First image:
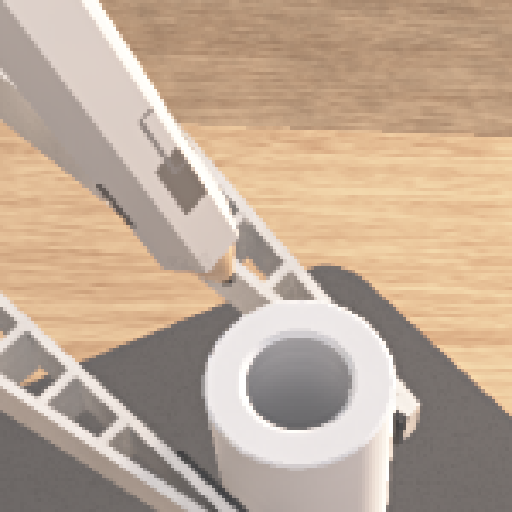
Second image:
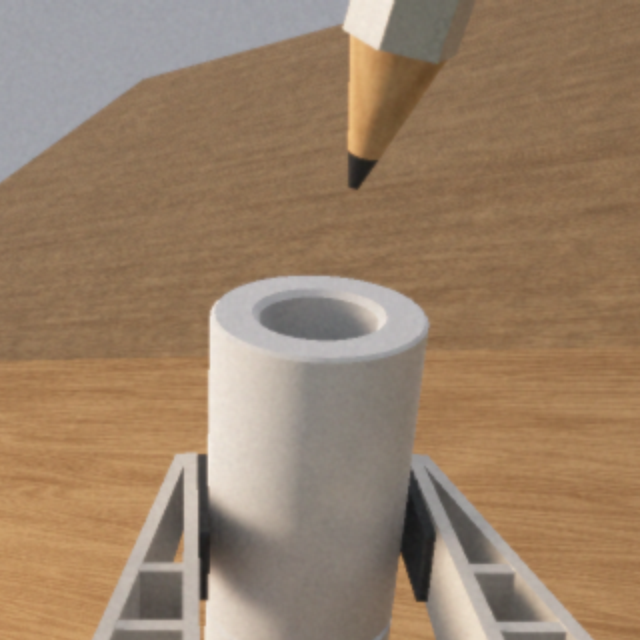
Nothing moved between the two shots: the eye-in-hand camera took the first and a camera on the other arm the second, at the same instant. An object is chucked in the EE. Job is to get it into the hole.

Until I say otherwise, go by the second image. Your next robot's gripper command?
Swing the object's tail end 13 deg left and 4 deg farther from the camera, pivoting on its leading end. Move the object 2.4 mm left and 8.4 mm farther from the camera. Then slide it straight in.

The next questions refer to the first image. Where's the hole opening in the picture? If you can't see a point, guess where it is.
(297, 380)

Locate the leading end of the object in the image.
(229, 281)

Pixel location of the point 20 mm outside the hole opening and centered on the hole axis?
(292, 301)

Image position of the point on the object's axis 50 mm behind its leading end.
(59, 48)

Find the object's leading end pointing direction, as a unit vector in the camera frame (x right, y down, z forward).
[0.44, 0.32, 0.84]

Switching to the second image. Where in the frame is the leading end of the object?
(353, 187)

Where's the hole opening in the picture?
(319, 313)

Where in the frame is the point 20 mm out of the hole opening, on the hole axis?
(332, 117)

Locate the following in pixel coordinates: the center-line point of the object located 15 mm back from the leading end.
(408, 16)

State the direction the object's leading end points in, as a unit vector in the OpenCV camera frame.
[-0.21, 0.78, 0.59]

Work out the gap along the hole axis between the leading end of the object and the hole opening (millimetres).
15.9 mm

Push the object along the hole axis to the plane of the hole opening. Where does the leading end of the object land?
(340, 347)

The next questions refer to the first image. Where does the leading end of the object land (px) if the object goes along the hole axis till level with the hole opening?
(238, 344)

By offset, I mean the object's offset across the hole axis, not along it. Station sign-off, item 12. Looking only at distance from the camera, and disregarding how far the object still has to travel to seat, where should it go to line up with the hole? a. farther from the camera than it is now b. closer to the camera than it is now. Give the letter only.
b

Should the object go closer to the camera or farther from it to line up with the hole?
Closer

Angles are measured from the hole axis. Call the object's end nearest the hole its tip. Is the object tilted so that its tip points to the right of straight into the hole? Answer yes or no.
yes

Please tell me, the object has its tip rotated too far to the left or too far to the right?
Too far to the right.
